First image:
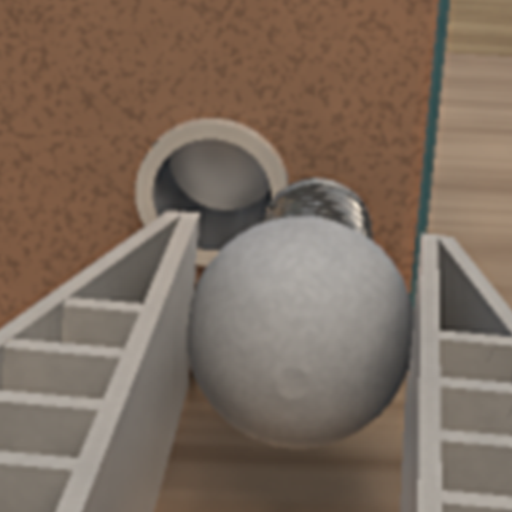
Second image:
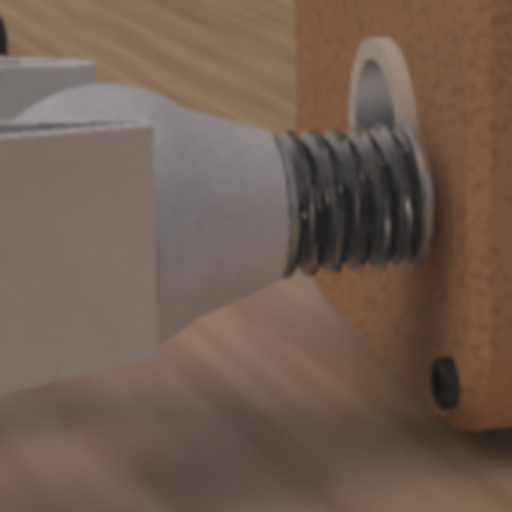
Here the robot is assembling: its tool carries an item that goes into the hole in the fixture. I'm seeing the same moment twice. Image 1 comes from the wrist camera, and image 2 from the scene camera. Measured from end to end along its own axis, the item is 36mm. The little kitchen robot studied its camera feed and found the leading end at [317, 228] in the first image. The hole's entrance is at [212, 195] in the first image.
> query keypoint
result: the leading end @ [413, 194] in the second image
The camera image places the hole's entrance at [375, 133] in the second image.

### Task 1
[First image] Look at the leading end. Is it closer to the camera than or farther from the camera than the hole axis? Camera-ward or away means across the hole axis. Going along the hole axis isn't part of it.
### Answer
farther
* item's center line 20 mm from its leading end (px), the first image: [305, 307]
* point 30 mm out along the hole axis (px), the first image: [170, 315]
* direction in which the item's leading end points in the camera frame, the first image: [0.01, -0.27, 0.96]
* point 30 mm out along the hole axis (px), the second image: [24, 159]
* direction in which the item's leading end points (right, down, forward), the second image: [0.96, -0.04, 0.28]
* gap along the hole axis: 0.2 mm
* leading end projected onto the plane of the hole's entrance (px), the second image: [416, 194]
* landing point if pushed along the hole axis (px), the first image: [318, 227]
